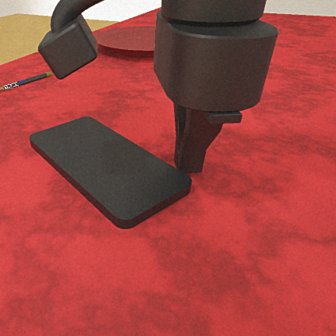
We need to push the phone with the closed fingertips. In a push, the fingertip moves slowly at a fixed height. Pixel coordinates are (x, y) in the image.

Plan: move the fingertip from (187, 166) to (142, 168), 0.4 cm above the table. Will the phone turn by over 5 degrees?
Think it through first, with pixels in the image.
In the image, it goes mostly left.
The center of mass is at (101, 159).
The push's line passes below the center of mass.
Pushing left, below the center of mass, turns it clockwise.
Answer: Yes.
